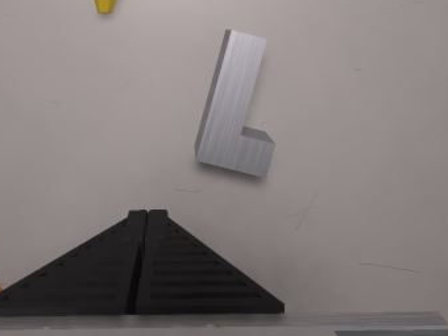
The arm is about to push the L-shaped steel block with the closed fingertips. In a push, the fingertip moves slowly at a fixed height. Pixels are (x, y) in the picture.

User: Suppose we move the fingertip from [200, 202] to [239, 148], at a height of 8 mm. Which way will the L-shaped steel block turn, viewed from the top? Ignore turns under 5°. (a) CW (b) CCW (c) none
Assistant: b
